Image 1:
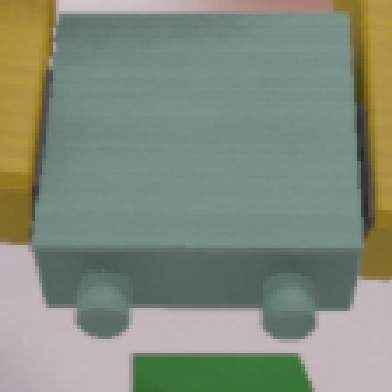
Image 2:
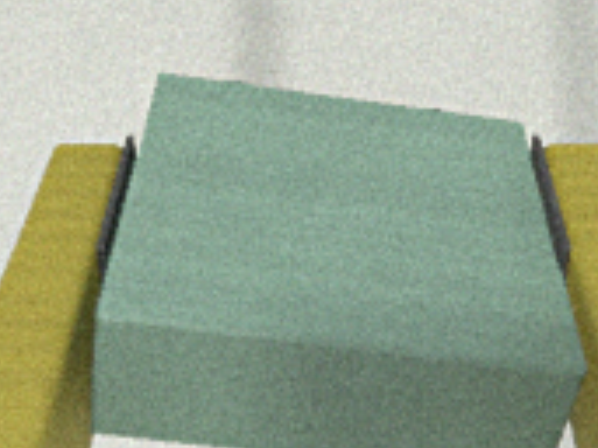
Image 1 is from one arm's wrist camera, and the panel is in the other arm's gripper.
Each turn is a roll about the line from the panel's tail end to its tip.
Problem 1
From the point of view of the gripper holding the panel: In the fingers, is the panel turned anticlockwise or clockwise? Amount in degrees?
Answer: clockwise, 9°

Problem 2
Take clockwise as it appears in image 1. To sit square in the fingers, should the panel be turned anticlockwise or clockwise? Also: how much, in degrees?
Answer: clockwise, 9°
